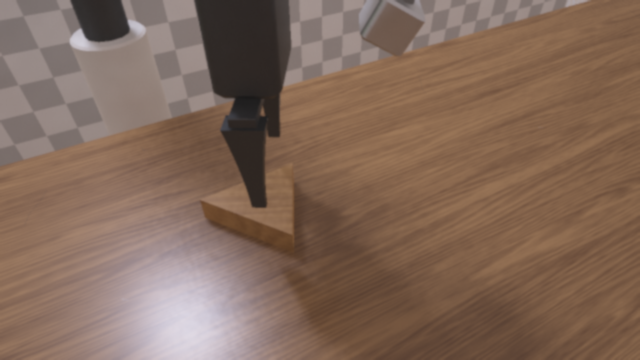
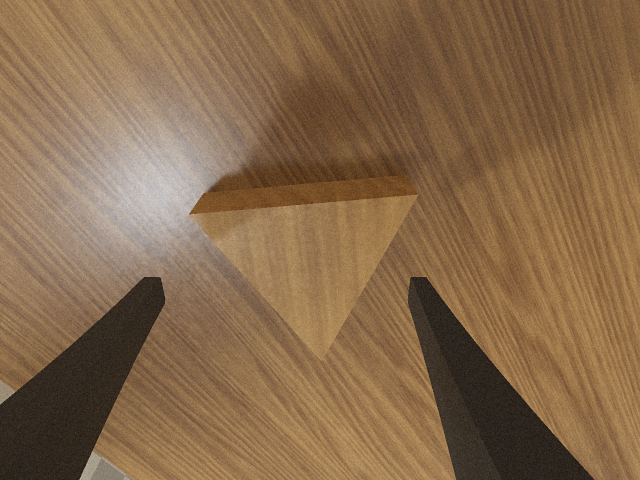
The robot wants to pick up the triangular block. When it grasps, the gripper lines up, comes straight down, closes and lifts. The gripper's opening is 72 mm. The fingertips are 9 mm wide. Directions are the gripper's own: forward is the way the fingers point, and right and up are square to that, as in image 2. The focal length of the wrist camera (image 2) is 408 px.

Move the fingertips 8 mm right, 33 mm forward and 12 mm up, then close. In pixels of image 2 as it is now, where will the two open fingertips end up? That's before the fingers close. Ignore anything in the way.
[212, 207] and [417, 207]

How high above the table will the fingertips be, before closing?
10 mm

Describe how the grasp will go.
A finger hits the triangular block on the way in.
